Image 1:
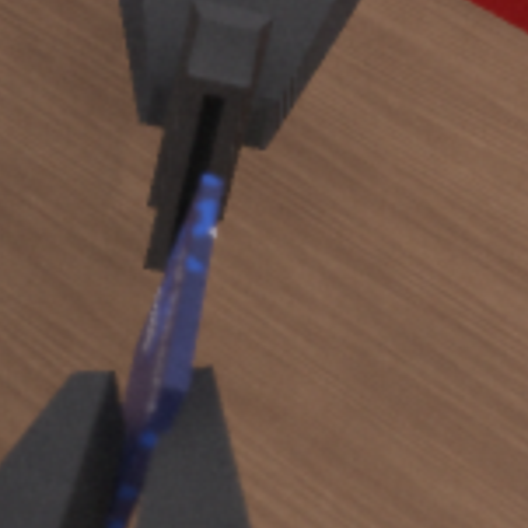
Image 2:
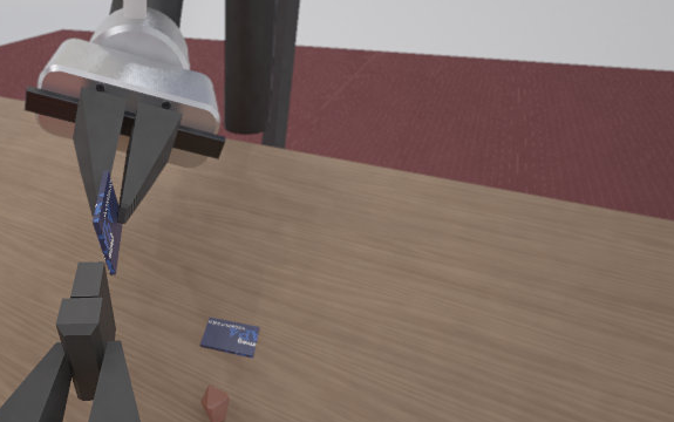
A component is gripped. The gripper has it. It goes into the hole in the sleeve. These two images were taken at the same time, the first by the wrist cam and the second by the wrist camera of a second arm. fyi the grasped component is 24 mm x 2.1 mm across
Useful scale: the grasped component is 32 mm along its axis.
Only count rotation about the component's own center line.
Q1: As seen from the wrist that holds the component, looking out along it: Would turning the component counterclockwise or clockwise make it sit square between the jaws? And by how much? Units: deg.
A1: Counterclockwise, 25.0°
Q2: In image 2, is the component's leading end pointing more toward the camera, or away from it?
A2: Toward
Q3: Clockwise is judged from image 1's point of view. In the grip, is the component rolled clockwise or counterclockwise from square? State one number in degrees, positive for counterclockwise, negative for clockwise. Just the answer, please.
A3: -25.0
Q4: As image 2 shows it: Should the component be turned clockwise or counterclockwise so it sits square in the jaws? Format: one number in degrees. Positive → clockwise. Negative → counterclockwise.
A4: 25.0
